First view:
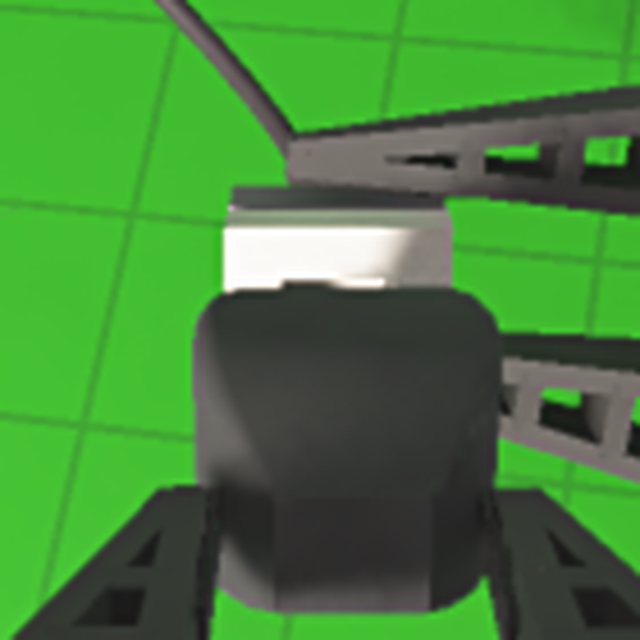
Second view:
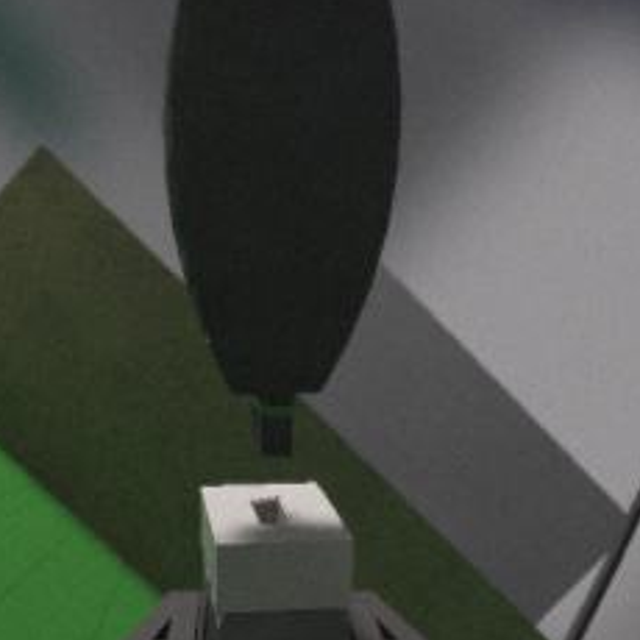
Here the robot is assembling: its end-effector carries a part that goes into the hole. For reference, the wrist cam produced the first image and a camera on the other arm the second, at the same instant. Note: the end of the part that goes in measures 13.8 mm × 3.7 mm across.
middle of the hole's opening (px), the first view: (338, 295)
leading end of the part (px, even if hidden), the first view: (339, 318)
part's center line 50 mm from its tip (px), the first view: (348, 488)
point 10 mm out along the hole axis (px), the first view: (340, 321)
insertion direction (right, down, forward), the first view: [0.01, -0.43, 0.90]
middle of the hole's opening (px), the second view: (270, 510)
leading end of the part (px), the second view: (270, 446)
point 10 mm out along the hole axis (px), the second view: (271, 436)
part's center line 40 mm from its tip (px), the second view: (271, 104)
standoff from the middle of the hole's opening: 8.7 mm
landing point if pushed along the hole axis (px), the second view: (270, 510)
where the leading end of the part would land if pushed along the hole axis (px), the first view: (338, 296)
